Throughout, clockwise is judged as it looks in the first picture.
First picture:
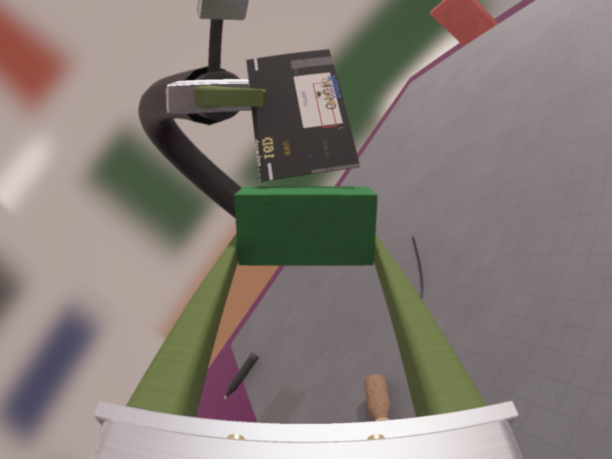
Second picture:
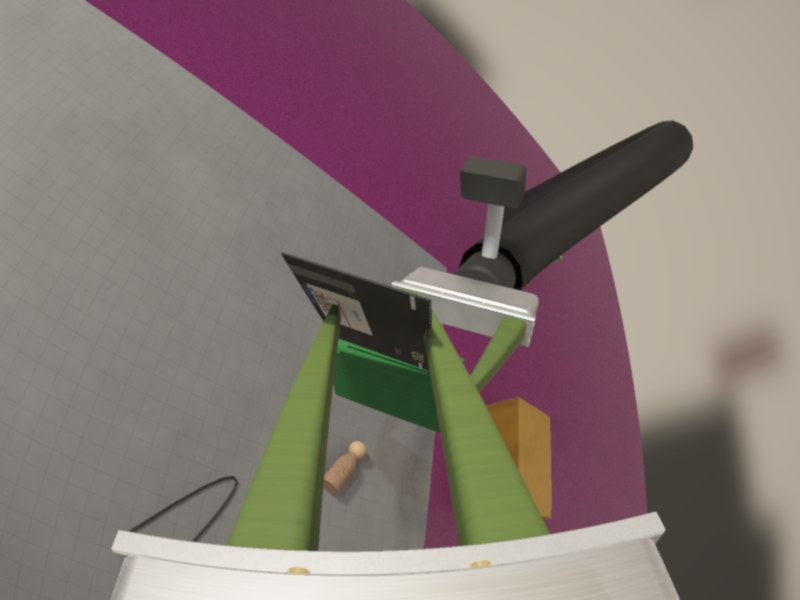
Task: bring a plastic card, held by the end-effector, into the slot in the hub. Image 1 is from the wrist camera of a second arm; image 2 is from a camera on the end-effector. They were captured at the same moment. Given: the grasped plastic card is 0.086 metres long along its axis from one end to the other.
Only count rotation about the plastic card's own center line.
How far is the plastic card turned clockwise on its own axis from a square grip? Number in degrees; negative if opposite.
-24

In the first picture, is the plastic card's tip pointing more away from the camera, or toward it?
toward

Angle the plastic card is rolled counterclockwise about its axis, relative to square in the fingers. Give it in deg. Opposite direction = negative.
24
